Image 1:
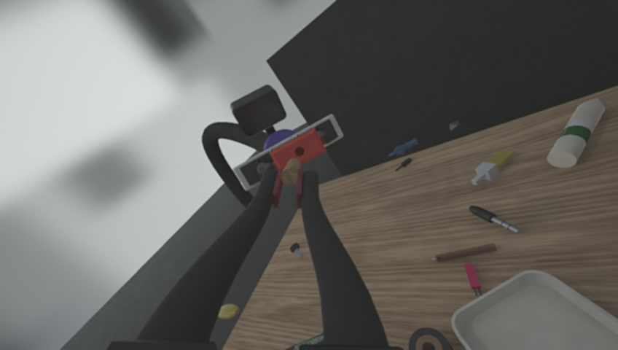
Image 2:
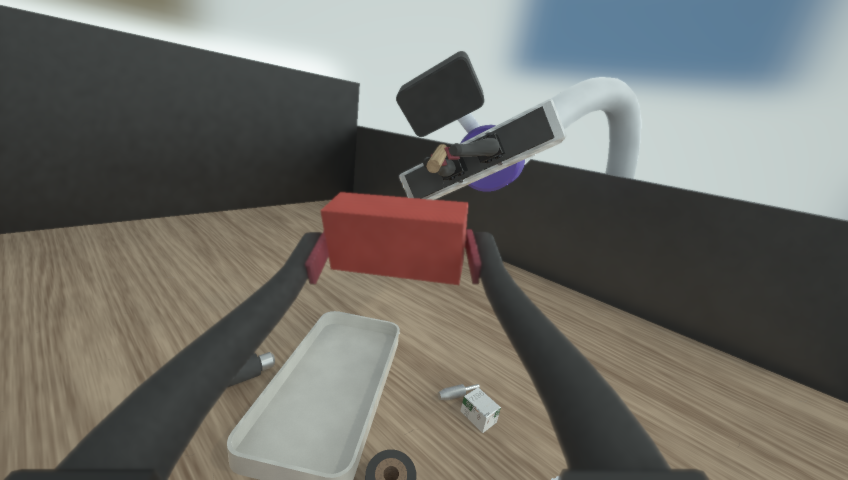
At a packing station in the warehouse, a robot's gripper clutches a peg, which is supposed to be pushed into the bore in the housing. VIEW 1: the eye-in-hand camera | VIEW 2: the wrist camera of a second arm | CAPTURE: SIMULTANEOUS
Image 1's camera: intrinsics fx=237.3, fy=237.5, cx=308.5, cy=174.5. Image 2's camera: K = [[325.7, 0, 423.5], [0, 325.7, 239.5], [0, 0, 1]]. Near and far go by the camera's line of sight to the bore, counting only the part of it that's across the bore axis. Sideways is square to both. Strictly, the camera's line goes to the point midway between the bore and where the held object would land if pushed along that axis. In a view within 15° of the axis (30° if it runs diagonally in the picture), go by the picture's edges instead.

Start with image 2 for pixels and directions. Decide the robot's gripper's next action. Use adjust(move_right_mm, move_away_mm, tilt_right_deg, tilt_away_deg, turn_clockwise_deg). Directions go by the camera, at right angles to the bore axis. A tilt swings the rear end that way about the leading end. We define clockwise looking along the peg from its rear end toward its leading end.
adjust(0.0, 0.0, 0, 0, 0)
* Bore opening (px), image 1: [299, 151]
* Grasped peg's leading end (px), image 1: [294, 164]
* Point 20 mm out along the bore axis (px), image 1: [298, 155]
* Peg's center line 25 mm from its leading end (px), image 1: [290, 174]
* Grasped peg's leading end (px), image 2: [433, 166]
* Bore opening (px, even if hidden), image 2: [400, 223]
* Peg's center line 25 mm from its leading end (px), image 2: [441, 152]
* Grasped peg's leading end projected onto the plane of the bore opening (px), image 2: [400, 223]
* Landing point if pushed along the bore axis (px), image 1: [299, 151]
